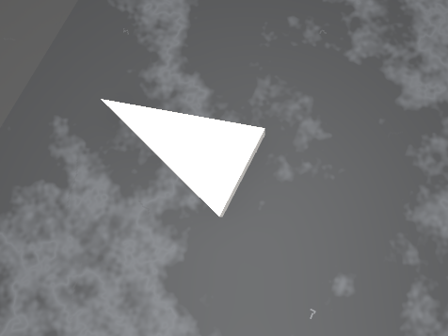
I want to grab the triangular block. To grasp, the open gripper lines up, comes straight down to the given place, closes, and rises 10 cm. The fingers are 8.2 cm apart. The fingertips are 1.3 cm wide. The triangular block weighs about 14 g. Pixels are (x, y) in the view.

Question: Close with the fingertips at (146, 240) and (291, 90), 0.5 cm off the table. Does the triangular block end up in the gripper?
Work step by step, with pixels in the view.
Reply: Way in: clear.
The fingers overlap it by 0.9 cm from their tips.
Width at the pads: 3.5 cm
Once gripped, the pads press on it head-on.
Weight: about 14 g
Center of mass: (196, 149), 1.2 cm horizontally from the middle of where it's gripped
The pads can hold that.
Answer: Yes
